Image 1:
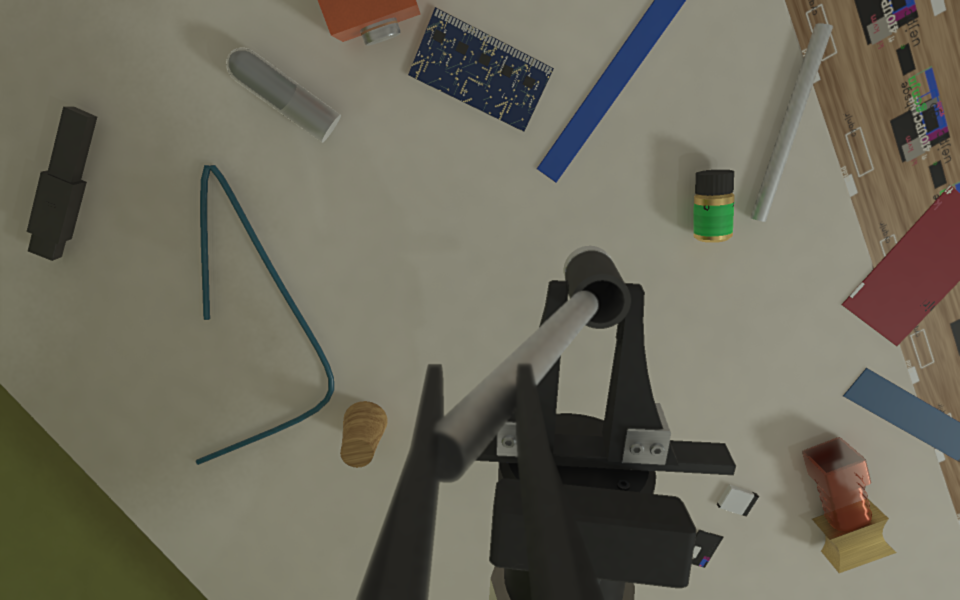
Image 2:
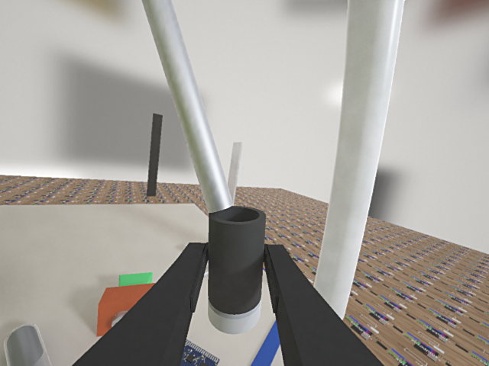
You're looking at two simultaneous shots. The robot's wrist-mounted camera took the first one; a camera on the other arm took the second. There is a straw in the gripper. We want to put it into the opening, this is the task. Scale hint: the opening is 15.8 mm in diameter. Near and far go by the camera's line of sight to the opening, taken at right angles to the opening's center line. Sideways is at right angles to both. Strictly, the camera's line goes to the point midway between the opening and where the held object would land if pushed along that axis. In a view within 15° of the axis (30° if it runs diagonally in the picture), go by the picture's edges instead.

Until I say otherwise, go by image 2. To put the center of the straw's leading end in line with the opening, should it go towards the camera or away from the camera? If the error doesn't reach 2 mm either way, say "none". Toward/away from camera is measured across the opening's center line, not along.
none
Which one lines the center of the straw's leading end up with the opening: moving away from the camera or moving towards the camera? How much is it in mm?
0.0 mm
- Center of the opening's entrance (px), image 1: [601, 302]
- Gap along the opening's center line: 2.0 mm
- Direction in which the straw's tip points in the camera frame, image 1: [0.37, -0.22, 0.90]
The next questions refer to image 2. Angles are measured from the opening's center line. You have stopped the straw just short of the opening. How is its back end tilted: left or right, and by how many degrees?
Left, 18°
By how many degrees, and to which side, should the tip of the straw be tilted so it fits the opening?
18° to the left
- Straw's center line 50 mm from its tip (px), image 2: [177, 65]
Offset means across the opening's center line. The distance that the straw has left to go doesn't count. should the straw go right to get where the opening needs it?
yes
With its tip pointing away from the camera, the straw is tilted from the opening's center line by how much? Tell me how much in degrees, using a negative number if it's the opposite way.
-6
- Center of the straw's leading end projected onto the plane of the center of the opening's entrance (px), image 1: [583, 302]
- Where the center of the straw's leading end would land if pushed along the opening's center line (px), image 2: [220, 213]
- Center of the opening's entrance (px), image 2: [237, 213]
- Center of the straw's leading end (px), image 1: [584, 304]
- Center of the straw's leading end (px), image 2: [220, 208]
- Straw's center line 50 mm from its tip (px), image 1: [544, 347]
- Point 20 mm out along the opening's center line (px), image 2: [239, 156]
